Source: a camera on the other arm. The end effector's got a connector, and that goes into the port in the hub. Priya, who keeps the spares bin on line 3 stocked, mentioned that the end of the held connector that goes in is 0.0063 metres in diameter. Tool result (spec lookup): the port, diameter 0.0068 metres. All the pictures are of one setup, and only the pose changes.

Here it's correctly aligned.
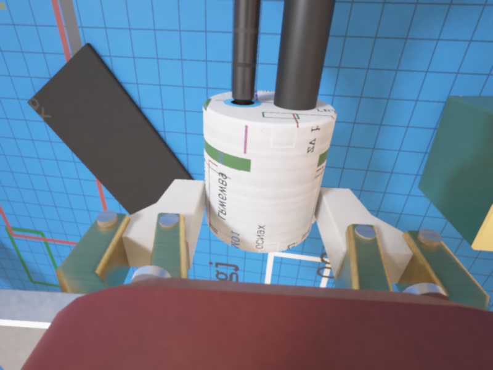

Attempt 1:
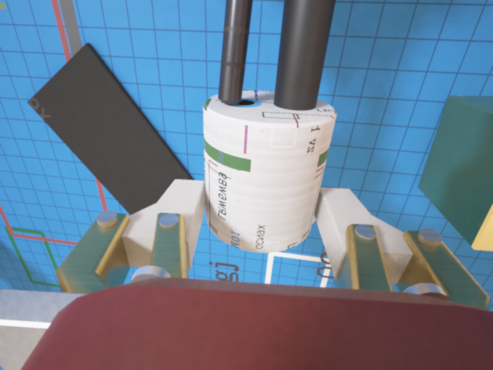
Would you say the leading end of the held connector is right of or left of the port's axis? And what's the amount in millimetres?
3.6 mm left
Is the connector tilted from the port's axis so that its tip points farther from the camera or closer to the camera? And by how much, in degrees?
8.1° closer
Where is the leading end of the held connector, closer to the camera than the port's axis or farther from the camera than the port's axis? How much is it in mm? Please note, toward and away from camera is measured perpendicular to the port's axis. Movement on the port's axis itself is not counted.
3.3 mm closer

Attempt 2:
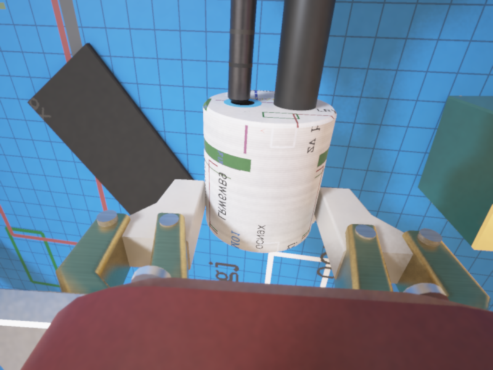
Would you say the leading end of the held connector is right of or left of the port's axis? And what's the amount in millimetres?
1.1 mm left
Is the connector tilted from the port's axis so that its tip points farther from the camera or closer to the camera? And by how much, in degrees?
1.3° closer
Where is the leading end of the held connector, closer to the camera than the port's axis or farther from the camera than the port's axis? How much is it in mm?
0.7 mm farther

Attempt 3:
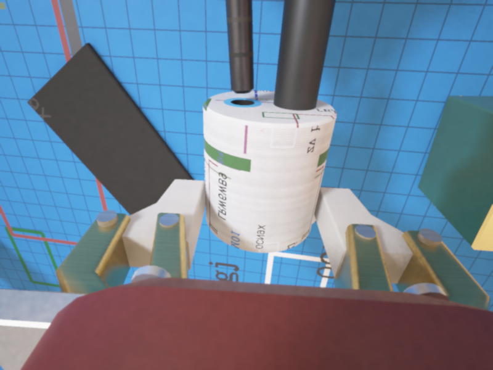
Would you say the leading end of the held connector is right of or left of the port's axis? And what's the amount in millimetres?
0.1 mm left
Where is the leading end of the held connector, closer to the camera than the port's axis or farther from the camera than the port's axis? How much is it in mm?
0.0 mm

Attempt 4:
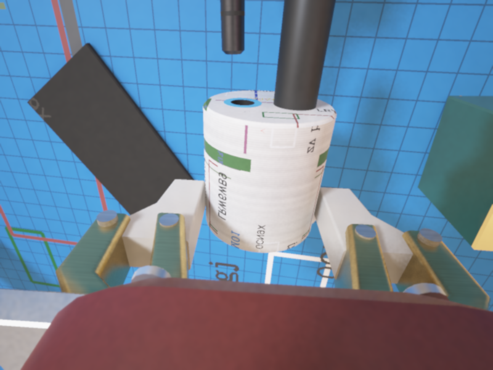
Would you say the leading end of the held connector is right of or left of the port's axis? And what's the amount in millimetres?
3.1 mm left
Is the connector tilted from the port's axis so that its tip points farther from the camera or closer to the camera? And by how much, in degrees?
0.1° closer
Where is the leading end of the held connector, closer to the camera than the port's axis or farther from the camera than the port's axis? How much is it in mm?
6.6 mm farther

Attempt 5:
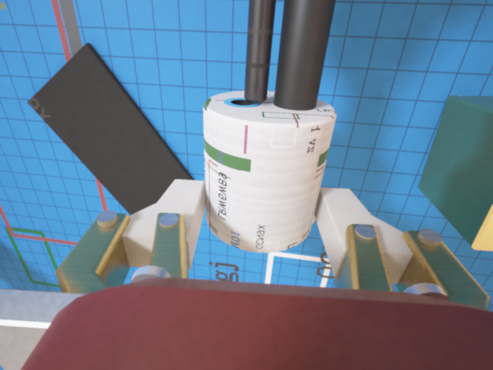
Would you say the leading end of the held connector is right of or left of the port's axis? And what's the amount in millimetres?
3.5 mm right
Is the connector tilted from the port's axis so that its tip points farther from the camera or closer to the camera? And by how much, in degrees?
0.1° farther
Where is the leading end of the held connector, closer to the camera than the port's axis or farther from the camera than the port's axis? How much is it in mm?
0.2 mm closer
